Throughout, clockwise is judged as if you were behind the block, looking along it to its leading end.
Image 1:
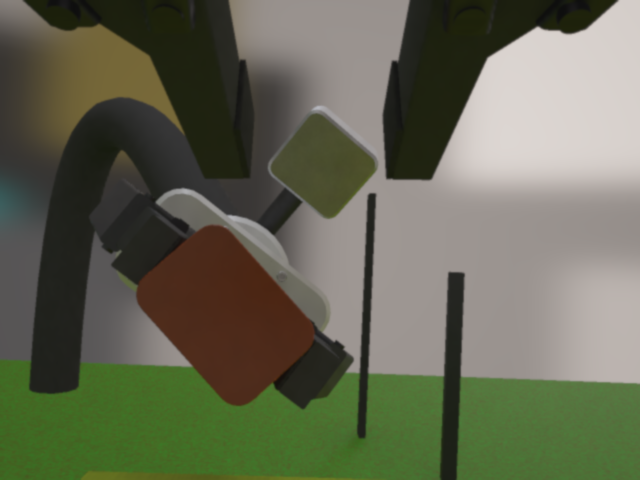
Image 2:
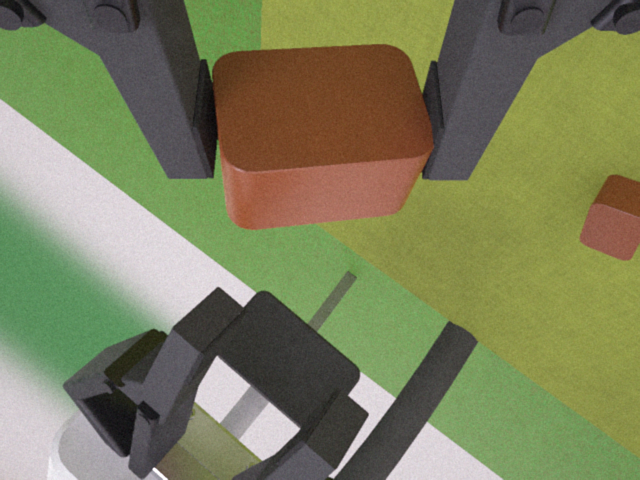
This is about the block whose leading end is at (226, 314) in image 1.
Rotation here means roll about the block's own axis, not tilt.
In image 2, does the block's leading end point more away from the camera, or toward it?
away
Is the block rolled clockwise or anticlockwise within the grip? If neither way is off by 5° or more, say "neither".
anticlockwise
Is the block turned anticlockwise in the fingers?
yes
